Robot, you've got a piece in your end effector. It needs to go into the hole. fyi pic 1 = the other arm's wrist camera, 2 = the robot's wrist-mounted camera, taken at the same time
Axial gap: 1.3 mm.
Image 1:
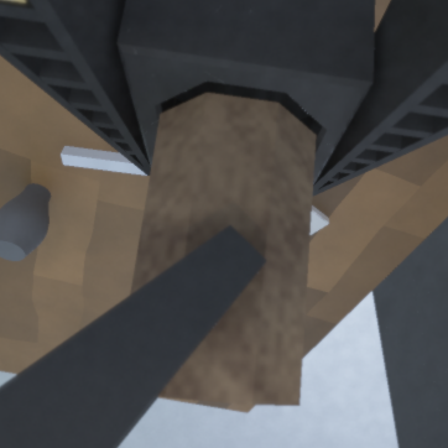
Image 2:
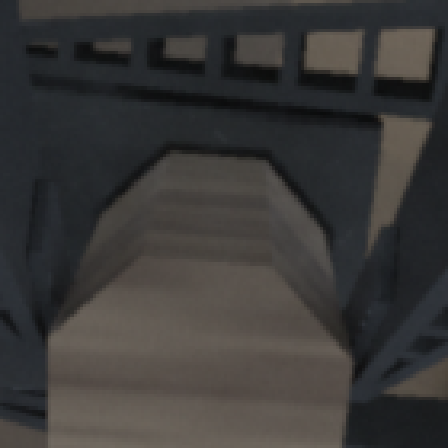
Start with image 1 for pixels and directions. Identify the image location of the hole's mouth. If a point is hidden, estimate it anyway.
[239, 136]
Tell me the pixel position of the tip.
[237, 140]
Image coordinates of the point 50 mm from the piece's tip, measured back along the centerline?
[212, 361]
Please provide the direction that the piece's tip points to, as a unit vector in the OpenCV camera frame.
[0.09, -0.96, 0.27]
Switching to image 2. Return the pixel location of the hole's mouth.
[210, 270]
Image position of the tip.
[210, 269]
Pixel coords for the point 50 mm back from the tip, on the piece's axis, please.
[199, 388]
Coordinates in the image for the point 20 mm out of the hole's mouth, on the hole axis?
[207, 309]
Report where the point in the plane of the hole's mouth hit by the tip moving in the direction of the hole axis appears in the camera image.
[210, 267]
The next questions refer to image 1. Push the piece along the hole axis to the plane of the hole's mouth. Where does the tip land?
[237, 136]
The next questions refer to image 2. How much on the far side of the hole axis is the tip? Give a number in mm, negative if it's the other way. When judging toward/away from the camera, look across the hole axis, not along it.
-0.5
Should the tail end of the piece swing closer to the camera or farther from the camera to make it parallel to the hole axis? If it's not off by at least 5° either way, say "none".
none
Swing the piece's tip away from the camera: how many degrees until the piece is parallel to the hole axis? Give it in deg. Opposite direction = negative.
0.3
